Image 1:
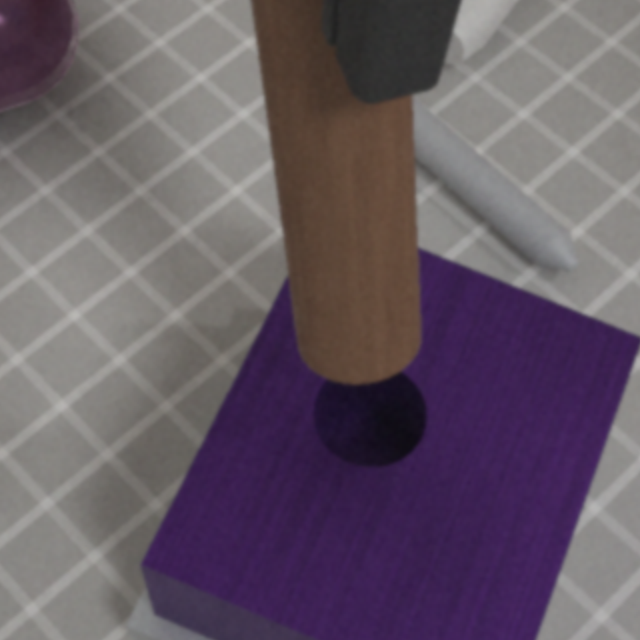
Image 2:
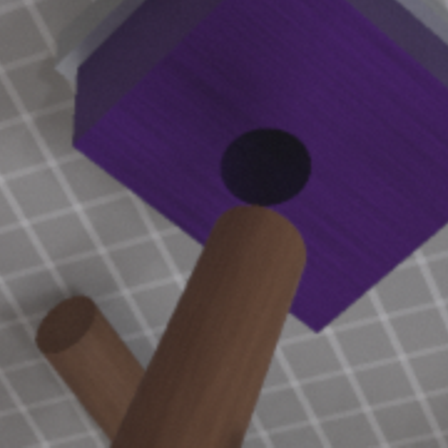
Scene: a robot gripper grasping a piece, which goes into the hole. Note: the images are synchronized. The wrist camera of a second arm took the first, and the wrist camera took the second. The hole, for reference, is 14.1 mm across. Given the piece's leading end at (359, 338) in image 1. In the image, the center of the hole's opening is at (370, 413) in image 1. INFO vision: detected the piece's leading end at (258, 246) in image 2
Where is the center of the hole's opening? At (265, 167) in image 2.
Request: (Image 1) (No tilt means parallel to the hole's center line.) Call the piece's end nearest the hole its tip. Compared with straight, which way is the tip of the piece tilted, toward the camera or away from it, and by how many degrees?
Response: Toward the camera, 17.2°
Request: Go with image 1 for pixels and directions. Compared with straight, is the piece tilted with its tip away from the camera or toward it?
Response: It's tilted with its tip toward the camera.
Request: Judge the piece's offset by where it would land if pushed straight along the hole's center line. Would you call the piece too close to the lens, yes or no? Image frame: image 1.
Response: No
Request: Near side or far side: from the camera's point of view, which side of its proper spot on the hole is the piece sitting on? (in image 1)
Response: Far side
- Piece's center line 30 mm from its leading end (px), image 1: (339, 110)
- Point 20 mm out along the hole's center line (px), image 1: (387, 341)
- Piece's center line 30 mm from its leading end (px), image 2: (195, 399)
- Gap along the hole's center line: 16.5 mm
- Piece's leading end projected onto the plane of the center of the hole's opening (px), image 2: (247, 178)
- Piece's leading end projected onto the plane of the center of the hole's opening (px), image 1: (348, 398)
